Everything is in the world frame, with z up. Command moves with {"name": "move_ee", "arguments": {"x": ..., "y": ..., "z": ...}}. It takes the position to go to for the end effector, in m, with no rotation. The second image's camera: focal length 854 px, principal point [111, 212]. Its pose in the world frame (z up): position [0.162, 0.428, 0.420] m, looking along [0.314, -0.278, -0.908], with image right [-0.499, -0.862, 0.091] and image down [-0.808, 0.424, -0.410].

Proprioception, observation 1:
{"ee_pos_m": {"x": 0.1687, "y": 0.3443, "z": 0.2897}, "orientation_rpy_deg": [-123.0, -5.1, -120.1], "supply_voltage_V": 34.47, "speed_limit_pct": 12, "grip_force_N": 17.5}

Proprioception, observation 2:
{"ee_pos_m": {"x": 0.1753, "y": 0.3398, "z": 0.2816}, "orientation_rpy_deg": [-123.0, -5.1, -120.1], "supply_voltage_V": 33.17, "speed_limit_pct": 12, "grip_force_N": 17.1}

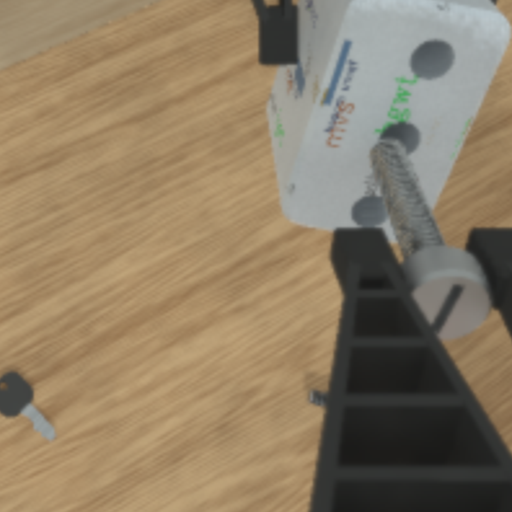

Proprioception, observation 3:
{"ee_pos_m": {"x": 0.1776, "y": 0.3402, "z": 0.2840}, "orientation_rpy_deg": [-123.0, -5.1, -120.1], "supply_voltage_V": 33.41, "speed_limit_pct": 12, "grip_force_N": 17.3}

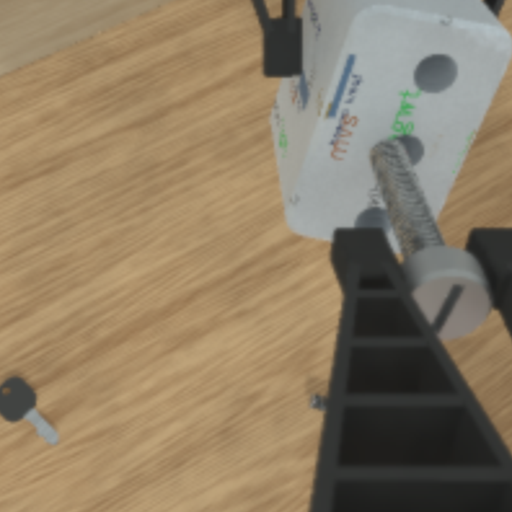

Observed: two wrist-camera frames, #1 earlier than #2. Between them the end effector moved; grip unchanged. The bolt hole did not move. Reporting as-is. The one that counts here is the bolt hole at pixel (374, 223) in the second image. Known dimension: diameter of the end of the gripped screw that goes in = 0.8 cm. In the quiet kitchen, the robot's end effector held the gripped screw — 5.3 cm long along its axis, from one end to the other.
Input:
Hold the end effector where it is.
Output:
{"name": "move_ee", "arguments": {"x": 0.1776, "y": 0.3402, "z": 0.2840}}

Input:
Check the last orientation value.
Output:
[-123.0, -5.1, -120.1]

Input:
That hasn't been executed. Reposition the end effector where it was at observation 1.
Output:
{"name": "move_ee", "arguments": {"x": 0.1687, "y": 0.3443, "z": 0.2897}}

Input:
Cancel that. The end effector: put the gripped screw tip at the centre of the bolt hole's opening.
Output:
{"name": "move_ee", "arguments": {"x": 0.1688, "y": 0.3416, "z": 0.2654}}
